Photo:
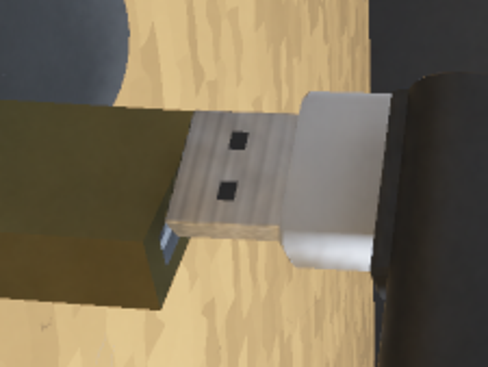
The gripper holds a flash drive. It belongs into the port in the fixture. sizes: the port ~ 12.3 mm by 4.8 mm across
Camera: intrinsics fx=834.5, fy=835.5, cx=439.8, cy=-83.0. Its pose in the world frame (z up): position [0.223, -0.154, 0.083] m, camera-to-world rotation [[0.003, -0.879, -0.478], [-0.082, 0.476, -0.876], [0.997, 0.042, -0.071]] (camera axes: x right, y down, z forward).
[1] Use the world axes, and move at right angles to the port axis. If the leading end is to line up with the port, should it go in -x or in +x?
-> -x
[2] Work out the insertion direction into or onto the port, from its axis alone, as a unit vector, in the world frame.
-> [0.00, 0.00, -1.00]
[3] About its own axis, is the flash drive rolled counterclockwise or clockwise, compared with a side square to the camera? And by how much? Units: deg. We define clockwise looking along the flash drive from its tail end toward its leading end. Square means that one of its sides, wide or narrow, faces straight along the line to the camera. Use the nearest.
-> Clockwise, 21°
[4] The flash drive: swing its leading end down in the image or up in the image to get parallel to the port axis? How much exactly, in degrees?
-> Up, 1°
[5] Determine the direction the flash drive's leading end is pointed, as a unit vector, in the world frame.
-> [-0.03, 0.00, -1.00]
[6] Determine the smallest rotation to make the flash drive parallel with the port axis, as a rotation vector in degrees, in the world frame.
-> [0, -2, 0]
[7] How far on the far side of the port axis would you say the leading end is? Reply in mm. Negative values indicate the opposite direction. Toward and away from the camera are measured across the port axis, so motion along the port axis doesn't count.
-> -6.1
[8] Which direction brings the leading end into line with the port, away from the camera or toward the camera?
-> Away
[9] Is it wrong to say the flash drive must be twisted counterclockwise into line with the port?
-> Yes
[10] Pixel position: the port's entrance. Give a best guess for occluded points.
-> (183, 205)
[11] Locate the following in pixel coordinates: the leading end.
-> (184, 171)
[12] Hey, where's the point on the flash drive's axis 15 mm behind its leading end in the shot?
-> (326, 177)
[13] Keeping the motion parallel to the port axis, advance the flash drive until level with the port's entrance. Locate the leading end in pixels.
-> (168, 170)
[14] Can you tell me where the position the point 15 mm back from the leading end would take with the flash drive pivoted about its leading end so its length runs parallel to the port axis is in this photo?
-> (327, 181)
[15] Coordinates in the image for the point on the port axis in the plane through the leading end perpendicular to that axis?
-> (199, 206)
